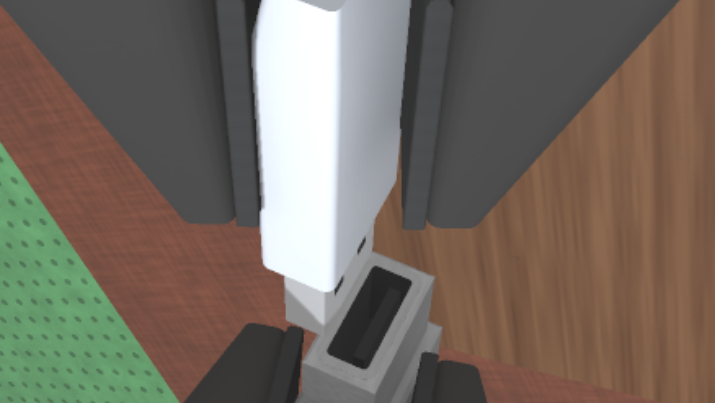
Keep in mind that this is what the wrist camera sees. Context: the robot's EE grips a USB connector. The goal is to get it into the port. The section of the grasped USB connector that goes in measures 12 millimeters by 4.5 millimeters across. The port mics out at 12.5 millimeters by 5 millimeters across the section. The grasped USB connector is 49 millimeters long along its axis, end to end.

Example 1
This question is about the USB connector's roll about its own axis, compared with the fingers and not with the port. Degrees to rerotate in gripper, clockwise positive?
-25.2°
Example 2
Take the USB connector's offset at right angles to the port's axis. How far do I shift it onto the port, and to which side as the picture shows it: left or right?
4.5 mm to the right
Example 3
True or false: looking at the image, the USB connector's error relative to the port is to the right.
False
